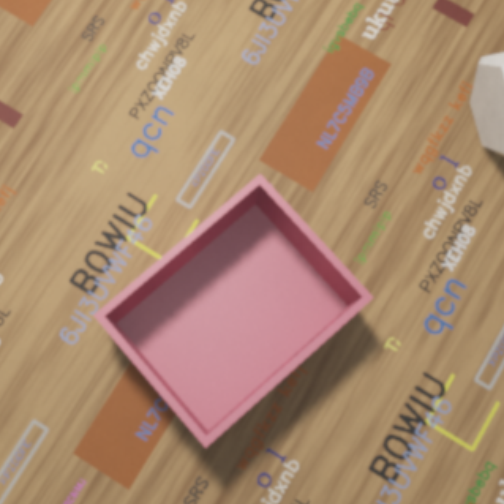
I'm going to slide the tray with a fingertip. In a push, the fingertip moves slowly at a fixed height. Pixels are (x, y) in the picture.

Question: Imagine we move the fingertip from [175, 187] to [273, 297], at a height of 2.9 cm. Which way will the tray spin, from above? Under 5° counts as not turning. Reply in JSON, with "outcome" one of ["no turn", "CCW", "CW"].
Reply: {"outcome": "CW"}
